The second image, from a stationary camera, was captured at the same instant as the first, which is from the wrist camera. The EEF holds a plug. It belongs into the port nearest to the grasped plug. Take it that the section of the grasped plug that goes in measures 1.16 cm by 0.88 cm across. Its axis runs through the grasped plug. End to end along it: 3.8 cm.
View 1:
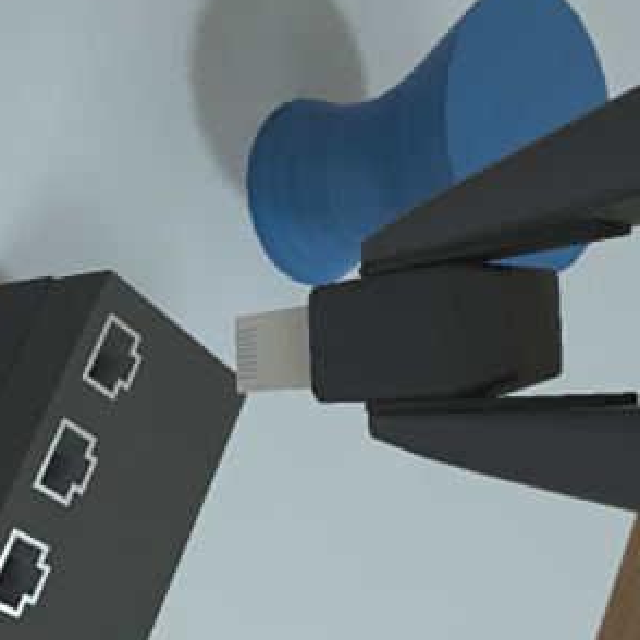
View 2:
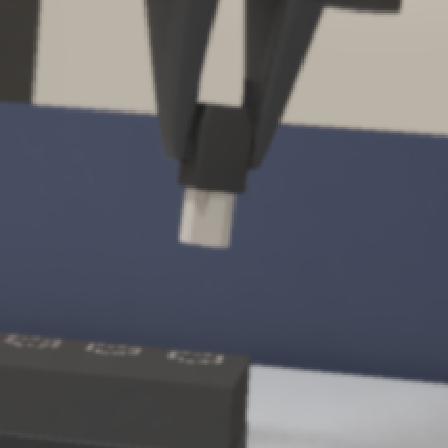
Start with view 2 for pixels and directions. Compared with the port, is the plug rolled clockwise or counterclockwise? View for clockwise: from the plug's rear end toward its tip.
Counterclockwise
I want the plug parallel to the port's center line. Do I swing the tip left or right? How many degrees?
Right, 3°
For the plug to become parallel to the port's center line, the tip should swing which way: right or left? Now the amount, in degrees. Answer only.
Right, 3°
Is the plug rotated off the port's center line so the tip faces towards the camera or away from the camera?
Towards
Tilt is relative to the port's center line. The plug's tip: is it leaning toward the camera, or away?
toward
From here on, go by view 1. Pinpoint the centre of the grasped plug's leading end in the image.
(250, 355)
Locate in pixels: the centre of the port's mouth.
(112, 356)
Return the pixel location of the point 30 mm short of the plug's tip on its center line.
(454, 332)
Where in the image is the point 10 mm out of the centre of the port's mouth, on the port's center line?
(149, 356)
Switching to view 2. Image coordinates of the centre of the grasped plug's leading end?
(203, 244)
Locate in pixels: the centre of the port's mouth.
(195, 357)
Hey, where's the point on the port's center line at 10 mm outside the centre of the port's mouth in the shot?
(198, 321)
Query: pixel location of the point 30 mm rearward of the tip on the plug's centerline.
(217, 135)
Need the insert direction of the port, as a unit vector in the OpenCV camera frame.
[-0.06, 0.99, 0.11]
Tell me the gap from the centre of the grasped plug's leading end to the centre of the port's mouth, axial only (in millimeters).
31 mm
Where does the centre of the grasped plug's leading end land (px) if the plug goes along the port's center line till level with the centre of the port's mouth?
(195, 357)
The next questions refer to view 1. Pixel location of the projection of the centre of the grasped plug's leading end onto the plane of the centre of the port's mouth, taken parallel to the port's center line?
(112, 356)
